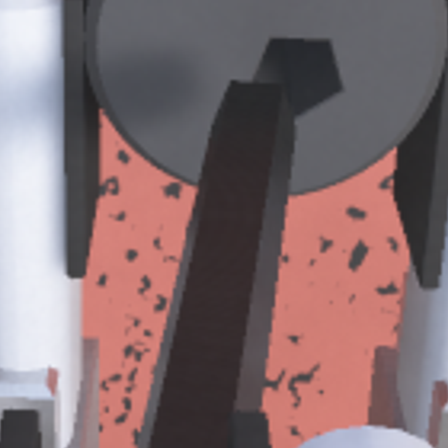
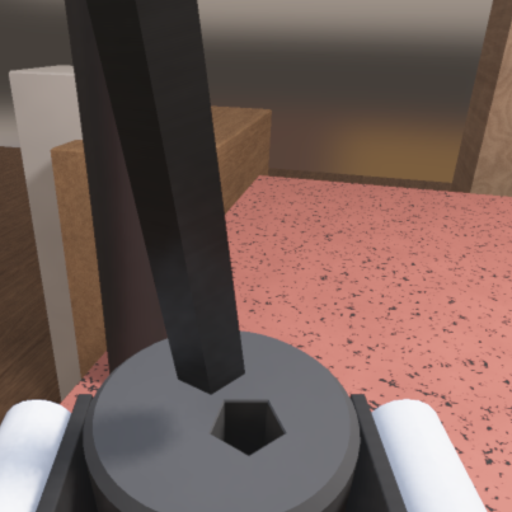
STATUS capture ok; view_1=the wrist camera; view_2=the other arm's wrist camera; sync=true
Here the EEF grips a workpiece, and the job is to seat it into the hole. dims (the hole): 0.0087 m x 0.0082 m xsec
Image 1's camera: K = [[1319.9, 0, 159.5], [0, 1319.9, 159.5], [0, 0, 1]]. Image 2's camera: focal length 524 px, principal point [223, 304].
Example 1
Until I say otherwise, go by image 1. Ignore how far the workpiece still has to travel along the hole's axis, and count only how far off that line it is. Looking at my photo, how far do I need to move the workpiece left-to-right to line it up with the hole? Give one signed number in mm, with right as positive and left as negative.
+4.0 mm
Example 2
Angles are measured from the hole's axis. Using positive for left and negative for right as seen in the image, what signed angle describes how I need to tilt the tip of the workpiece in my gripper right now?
7°
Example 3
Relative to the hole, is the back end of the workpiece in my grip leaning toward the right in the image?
No
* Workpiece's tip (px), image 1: [255, 114]
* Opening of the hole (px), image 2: [247, 423]
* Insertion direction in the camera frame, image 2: [0.00, 0.81, 0.58]
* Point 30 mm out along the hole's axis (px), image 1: [320, 258]
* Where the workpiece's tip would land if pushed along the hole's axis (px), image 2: [212, 421]
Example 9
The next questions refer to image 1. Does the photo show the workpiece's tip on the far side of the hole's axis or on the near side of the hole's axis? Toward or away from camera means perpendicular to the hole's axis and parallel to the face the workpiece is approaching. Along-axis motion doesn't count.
Near side
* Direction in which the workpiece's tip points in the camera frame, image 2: [0.12, 0.79, 0.61]
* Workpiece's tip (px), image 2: [211, 368]
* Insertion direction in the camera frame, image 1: [0.03, -0.50, 0.87]
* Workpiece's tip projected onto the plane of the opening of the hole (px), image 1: [252, 71]
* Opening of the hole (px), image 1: [296, 76]
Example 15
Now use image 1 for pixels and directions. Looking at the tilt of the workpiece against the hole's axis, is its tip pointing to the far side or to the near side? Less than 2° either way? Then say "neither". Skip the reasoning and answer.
neither
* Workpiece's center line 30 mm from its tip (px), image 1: [215, 331]
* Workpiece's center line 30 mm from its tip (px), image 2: [159, 84]
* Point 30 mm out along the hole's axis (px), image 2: [257, 184]
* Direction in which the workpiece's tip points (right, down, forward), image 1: [0.15, -0.52, 0.84]
